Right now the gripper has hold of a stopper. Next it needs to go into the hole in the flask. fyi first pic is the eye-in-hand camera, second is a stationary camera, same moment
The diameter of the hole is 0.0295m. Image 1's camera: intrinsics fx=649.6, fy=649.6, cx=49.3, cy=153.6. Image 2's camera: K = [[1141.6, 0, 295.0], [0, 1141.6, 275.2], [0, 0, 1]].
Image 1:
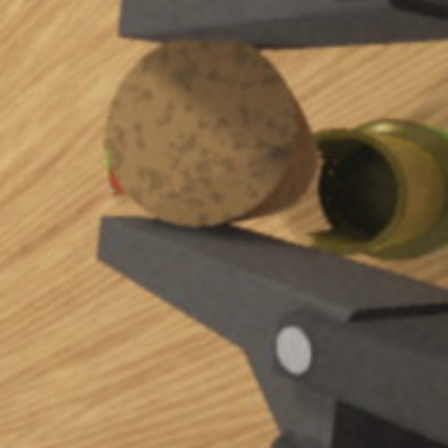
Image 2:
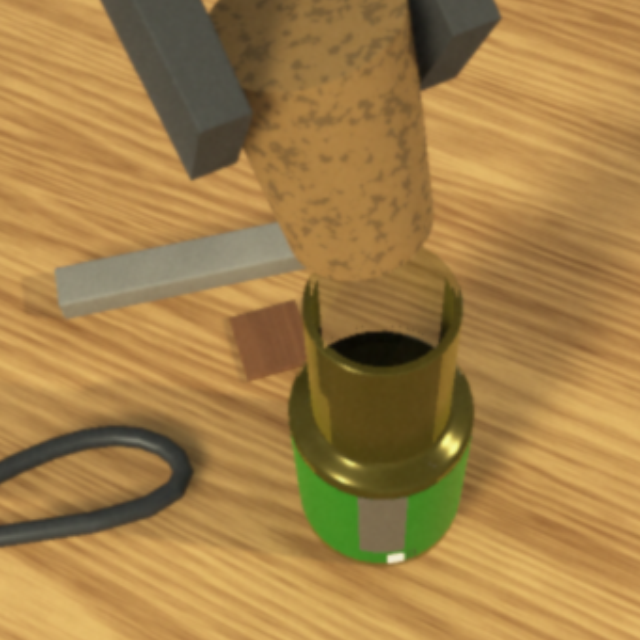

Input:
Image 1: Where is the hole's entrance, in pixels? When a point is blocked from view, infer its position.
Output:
(336, 191)
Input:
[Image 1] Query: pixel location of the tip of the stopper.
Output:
(254, 157)
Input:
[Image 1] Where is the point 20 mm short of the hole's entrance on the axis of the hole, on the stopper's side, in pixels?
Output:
(308, 192)
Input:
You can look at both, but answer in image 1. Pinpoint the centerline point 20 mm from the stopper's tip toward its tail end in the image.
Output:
(232, 147)
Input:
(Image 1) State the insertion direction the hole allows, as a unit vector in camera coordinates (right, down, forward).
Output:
[0.66, 0.03, 0.75]
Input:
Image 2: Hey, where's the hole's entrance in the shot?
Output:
(382, 303)
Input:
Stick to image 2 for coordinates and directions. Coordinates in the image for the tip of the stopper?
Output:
(359, 222)
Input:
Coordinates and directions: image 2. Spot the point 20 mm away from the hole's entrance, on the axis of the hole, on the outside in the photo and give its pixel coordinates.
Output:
(382, 251)
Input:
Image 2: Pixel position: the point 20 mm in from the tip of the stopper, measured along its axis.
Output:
(336, 140)
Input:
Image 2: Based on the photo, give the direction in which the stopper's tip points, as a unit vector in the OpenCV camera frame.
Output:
[0.23, 0.61, 0.76]
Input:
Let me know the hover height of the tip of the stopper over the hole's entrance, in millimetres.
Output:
41.4
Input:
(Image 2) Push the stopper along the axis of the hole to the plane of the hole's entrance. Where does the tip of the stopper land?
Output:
(361, 336)
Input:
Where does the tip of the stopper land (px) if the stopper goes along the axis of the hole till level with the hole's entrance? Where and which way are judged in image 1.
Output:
(320, 161)
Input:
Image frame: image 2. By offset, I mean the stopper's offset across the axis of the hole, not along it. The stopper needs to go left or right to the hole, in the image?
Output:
Right
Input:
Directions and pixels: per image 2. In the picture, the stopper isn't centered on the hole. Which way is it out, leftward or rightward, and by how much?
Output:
Leftward, 4.2 mm
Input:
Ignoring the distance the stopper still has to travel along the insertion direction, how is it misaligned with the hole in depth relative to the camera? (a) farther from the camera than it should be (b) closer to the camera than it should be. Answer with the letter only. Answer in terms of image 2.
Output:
b
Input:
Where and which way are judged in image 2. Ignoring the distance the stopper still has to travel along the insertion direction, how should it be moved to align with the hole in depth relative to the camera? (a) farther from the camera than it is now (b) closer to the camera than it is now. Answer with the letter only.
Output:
a
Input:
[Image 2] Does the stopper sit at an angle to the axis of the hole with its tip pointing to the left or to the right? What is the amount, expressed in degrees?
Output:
10° right
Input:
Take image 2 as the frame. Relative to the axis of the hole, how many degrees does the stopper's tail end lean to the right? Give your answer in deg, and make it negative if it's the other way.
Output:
-10
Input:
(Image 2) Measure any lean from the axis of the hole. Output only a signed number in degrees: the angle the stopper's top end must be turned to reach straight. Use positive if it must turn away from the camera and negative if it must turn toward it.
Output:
-7
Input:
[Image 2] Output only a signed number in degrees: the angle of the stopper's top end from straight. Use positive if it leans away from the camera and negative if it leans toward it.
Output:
7
